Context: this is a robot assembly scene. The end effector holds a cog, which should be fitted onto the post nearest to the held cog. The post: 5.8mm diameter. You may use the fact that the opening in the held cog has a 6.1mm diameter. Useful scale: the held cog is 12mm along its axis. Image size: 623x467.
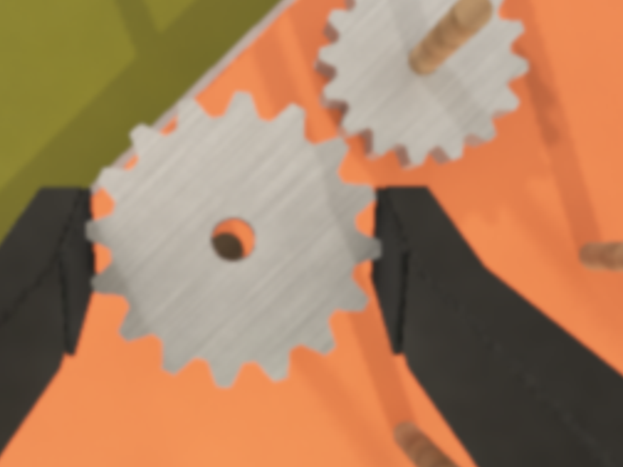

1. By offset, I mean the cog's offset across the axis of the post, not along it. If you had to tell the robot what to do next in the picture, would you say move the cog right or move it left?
I'd say move it left.

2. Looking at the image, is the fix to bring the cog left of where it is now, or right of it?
The fix is to bring it left.

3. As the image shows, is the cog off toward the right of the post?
Yes

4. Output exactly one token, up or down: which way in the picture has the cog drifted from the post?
up

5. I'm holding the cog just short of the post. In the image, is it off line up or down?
up
